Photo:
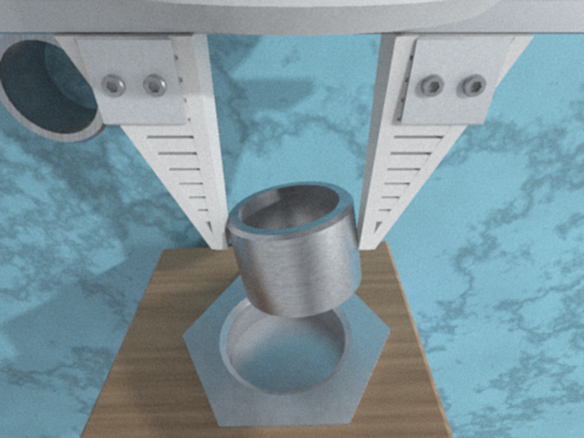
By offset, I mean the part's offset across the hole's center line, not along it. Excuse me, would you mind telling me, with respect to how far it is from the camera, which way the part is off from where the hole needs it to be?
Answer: Too far from the camera
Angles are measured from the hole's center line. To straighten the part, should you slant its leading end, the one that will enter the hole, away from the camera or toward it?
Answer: away
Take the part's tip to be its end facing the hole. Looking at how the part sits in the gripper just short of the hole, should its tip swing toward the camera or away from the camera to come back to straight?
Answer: Its tip should swing 9° away from the camera.
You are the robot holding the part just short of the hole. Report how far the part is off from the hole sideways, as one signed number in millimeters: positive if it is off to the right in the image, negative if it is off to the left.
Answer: +7 mm
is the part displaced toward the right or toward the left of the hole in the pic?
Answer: toward the right
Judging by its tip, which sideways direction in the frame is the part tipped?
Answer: Right
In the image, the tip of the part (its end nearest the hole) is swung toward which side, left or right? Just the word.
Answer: right
